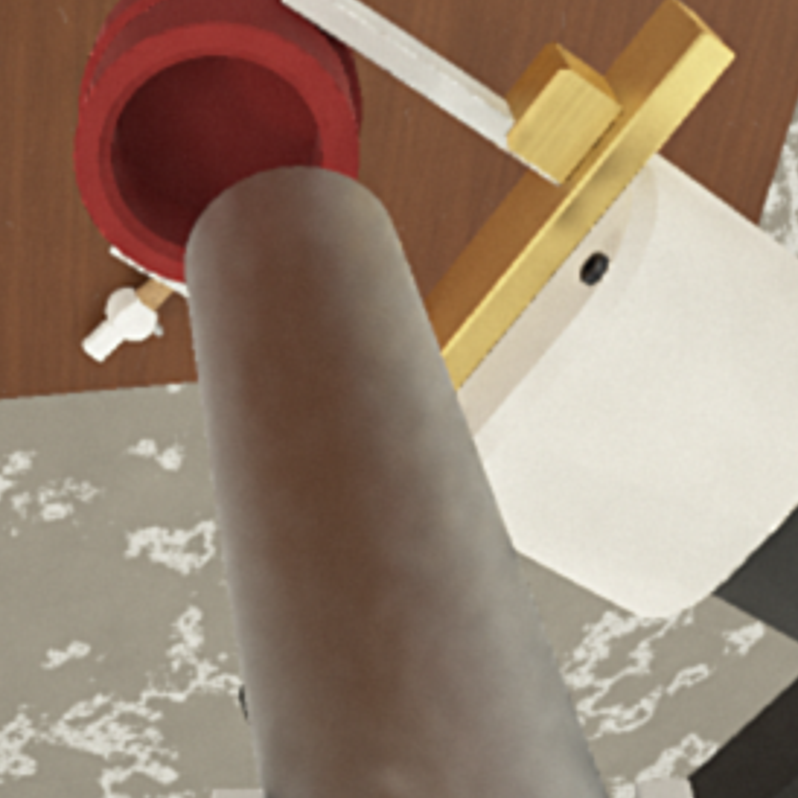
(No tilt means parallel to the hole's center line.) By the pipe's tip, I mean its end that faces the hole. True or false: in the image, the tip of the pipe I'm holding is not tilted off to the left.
False
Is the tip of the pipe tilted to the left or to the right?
The tip is tilted to the left.
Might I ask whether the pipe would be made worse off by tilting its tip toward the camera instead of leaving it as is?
Yes
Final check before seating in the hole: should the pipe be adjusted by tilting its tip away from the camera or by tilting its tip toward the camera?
It should be adjusted by tilting its tip 5° away from the camera.
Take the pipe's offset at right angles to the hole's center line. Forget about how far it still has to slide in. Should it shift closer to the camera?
Yes
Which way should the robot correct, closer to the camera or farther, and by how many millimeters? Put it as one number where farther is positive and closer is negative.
-6.0 mm
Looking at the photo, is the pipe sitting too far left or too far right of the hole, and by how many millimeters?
Too far right, 9.8 mm
